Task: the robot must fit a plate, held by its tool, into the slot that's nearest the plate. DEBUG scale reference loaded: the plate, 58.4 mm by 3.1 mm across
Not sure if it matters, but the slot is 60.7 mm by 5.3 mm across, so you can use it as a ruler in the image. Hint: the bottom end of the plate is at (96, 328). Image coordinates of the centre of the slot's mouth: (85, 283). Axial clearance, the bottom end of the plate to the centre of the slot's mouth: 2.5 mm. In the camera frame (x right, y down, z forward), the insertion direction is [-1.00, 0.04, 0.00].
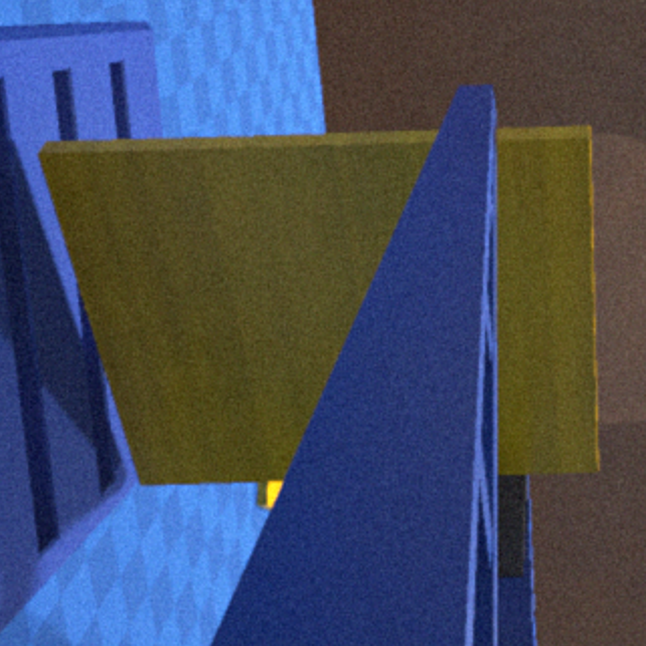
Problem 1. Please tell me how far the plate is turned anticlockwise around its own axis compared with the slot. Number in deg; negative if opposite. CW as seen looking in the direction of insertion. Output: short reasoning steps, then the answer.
Across its leading end, its midline runs from (40, 147) to (142, 478)
Matched to the slot, that would run from (75, 120) to (116, 525)
So it's rolled about 23° anticlockwise
=> 23

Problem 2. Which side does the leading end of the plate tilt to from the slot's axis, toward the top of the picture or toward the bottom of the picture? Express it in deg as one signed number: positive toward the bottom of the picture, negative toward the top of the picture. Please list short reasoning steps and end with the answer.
Leading end at (96, 328)
50 mm back along its center line: (454, 318)
If it were straight, that would be at (453, 314)
The difference has a component of 3.2 px toward the bottom of the picture
At about 7.18 px/mm, that's 3.2 / 7.18 = 0.4 mm
Its rear end leans asin(0.4 / 50) = 0° that way
=> 0

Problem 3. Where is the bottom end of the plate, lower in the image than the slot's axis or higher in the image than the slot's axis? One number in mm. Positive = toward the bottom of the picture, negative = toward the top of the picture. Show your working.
Leading end at (96, 328), slot at (85, 283)
Gap along the axis ≈ 2.5 mm
Pushed straight in, it lands at (78, 329)
Its miss has a component of 45.1 px toward the bottom of the picture
Scale that way ≈ 7.11 px/mm
Offset = 45.1 / 7.11 = 6.3 mm
=> 6.3

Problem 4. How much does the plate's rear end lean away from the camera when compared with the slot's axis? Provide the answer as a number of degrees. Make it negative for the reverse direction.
0

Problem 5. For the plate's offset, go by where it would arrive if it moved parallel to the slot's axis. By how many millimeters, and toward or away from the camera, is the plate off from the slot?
2.7 mm toward the camera.

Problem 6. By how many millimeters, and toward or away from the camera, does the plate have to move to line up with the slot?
2.7 mm away from the camera.

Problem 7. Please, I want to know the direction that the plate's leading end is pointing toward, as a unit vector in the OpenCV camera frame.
[-1.00, 0.03, -0.01]

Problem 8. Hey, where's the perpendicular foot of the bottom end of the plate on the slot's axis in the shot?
(103, 283)

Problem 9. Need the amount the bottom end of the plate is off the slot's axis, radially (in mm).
6.9
